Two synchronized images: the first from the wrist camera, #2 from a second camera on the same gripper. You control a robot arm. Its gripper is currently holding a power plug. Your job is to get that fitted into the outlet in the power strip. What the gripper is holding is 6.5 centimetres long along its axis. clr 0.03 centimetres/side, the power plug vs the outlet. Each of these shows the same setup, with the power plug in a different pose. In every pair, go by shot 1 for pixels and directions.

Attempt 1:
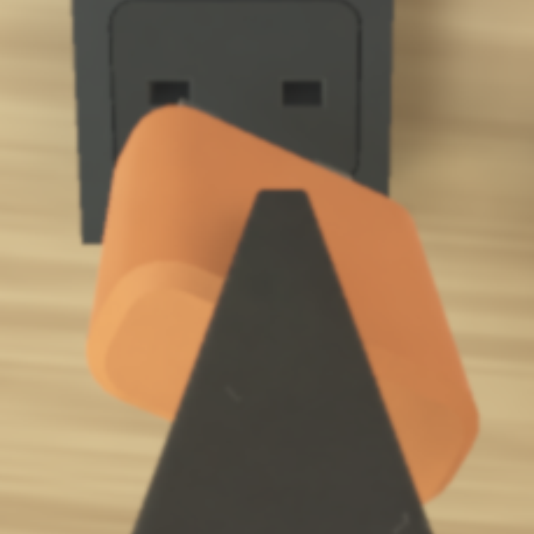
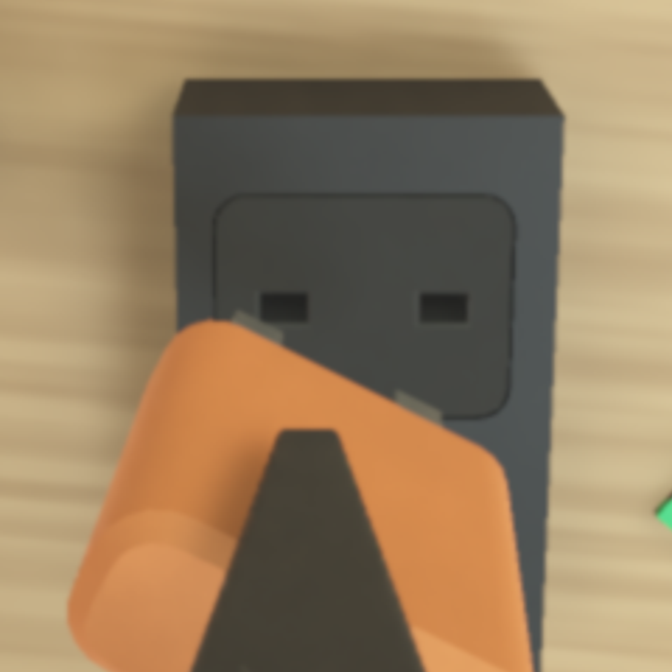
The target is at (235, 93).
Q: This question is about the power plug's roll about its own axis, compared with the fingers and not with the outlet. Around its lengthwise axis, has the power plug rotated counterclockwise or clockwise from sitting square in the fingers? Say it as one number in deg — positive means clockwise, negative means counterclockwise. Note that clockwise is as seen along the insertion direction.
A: 27.3

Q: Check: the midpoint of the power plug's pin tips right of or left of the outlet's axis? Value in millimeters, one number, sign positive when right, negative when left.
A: 5

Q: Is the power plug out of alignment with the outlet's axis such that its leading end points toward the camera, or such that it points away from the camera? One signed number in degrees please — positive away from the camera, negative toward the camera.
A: 0.7

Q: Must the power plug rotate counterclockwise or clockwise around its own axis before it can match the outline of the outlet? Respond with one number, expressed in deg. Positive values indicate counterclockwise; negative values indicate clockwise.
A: 27.3

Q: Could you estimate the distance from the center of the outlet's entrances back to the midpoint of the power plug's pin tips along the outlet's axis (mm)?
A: 22 mm

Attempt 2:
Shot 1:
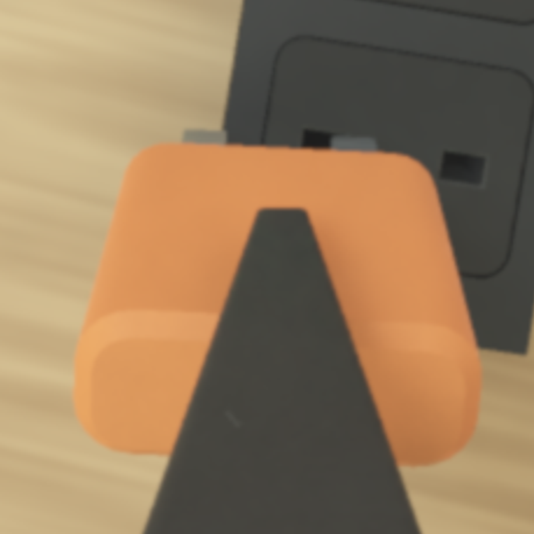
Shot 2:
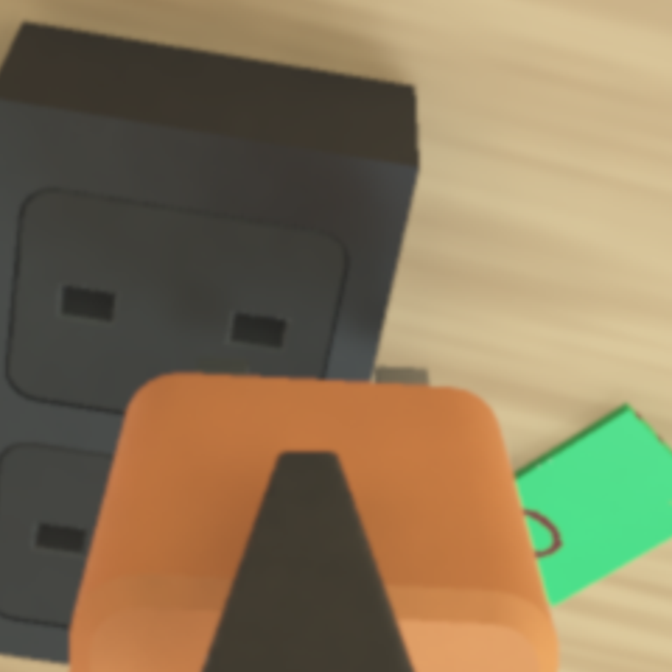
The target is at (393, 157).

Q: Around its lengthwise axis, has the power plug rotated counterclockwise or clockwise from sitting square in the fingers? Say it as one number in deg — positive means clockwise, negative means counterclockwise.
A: 3.0

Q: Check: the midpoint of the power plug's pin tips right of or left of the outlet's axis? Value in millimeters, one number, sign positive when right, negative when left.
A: -18

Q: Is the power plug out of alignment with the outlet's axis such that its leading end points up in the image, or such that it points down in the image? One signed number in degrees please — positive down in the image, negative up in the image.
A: -13.5

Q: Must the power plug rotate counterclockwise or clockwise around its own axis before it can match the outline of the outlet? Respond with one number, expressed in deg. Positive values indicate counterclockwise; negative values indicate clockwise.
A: -6.6

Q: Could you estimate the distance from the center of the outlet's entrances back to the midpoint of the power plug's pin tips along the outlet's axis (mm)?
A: 7 mm
